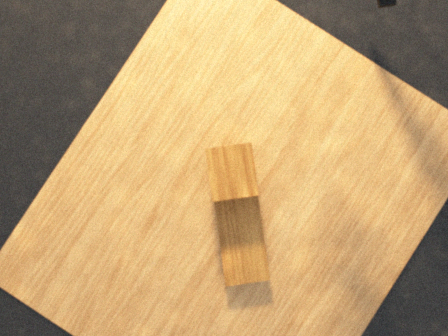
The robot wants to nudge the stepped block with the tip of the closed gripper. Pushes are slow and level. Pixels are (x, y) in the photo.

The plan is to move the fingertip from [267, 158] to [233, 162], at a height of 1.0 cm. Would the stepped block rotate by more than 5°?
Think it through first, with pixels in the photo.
In the photo, it goes mostly left.
The center of mass is at [235, 197].
The push's line passes above the center of mass.
Pushing left, above the center of mass, turns it counterclockwise.
Answer: Yes
